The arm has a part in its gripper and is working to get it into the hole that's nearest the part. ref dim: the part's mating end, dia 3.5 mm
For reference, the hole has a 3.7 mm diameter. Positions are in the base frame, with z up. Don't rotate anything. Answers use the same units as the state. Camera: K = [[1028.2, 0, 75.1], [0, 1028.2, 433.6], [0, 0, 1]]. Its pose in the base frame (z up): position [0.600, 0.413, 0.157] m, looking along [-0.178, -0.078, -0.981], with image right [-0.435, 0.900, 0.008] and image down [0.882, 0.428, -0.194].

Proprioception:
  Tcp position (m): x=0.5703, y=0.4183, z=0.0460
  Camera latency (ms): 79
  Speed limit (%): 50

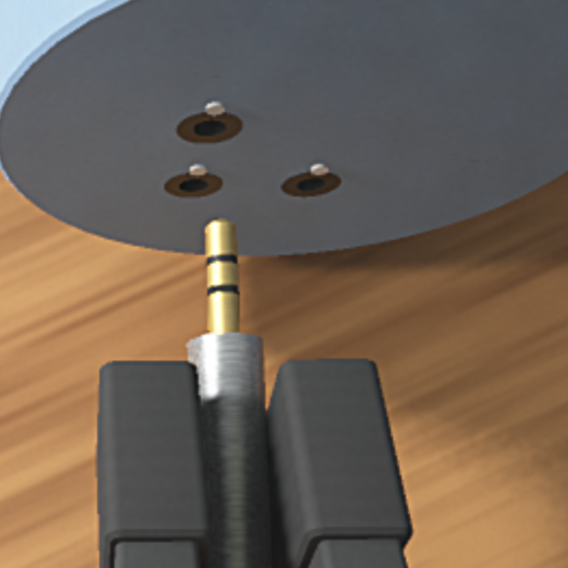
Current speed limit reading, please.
50%
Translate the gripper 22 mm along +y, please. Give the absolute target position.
x=0.5703, y=0.4403, z=0.0460
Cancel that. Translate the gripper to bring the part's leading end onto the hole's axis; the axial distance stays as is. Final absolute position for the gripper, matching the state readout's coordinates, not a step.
x=0.5709, y=0.4170, z=0.0498
